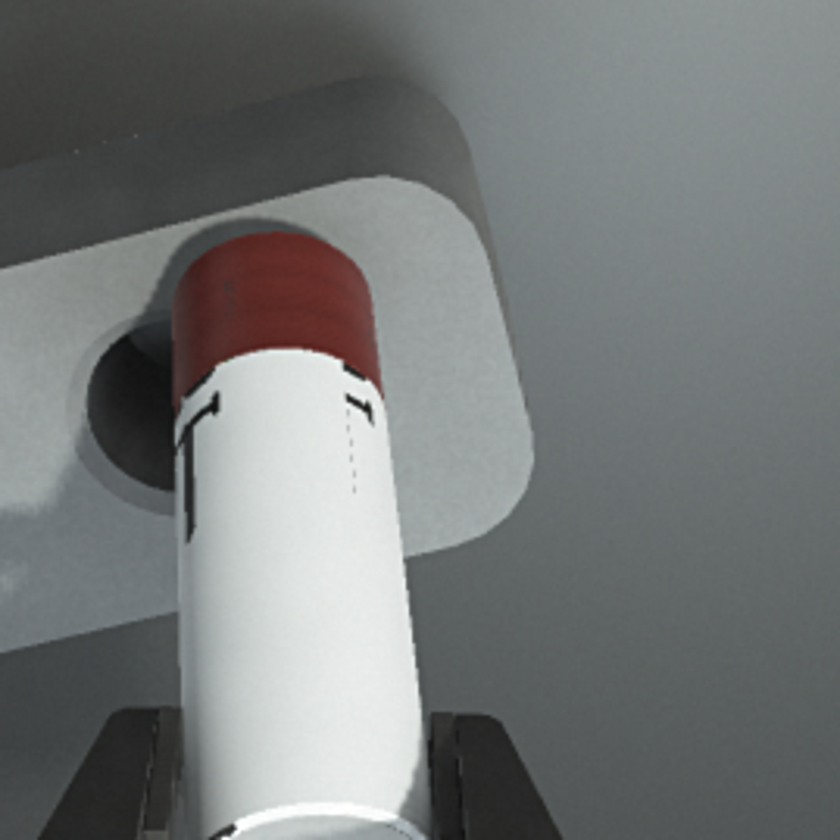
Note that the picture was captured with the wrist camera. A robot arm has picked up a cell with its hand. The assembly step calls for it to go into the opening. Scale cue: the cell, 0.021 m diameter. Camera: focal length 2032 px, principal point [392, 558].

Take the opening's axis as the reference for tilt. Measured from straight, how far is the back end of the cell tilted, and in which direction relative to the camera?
18°, away from the camera

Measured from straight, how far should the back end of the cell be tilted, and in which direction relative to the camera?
18°, toward the camera

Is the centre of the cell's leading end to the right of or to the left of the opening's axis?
right

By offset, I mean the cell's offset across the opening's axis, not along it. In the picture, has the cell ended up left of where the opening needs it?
No

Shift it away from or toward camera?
Away

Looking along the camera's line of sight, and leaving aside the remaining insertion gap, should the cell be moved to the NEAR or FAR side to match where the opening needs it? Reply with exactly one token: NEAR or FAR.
FAR

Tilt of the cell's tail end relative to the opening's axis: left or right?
right

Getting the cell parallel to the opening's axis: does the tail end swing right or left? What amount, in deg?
left, 7°

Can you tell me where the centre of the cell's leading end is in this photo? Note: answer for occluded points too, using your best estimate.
[272, 306]

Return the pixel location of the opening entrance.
[182, 416]

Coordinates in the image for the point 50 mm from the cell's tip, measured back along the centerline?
[299, 685]

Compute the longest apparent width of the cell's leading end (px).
199 px

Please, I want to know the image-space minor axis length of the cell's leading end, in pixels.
148 px

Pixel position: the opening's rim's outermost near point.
[192, 326]

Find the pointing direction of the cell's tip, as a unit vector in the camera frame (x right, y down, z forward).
[-0.09, -0.76, 0.65]

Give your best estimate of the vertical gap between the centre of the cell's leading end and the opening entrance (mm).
3 mm

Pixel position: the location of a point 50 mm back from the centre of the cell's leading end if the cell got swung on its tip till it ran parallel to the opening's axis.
[253, 543]

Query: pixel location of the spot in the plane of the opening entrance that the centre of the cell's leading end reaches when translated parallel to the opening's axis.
[273, 294]
